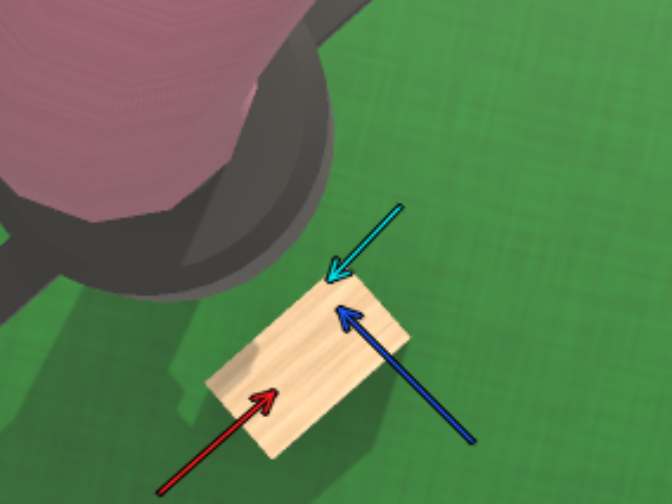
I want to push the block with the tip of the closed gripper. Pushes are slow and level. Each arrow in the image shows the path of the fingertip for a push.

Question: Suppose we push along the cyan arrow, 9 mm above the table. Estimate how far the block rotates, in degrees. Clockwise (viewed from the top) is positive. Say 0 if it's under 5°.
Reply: -6
